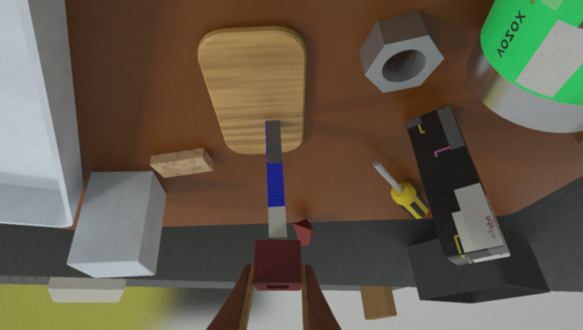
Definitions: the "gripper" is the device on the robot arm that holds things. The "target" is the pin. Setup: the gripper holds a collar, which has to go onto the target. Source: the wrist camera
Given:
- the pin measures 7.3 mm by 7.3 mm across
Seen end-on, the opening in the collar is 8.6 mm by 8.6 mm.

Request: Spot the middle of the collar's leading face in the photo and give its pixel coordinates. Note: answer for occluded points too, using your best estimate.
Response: (278, 246)
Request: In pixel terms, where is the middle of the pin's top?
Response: (278, 240)
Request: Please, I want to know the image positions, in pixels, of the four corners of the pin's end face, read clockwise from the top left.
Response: (269, 237), (286, 236), (287, 241), (270, 243)
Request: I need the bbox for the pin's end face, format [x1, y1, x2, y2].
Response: [269, 236, 287, 243]
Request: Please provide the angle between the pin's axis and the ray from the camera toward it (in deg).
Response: 73
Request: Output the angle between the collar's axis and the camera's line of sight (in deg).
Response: 75
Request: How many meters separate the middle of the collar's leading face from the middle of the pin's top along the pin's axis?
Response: 0.0029 m
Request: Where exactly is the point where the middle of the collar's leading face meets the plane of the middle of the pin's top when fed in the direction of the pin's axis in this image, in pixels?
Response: (278, 239)
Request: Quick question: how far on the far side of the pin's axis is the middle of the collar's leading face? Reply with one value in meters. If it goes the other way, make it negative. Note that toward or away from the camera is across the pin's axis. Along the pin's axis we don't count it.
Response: -0.0012
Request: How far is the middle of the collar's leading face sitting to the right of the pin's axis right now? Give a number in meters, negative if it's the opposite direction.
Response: 0.0000
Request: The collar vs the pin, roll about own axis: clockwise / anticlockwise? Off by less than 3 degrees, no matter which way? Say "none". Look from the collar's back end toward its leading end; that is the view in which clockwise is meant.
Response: none
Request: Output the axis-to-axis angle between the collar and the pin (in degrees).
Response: 4
